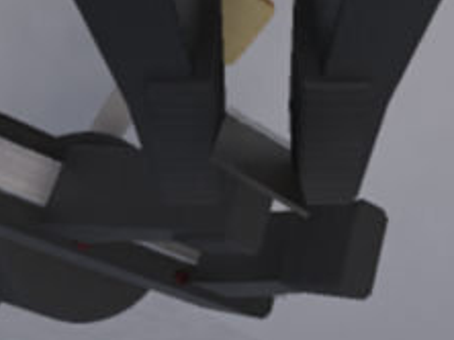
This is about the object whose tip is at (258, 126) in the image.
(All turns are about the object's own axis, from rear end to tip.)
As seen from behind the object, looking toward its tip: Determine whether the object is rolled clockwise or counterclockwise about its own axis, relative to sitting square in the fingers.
Clockwise

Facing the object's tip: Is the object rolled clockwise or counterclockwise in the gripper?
Counterclockwise
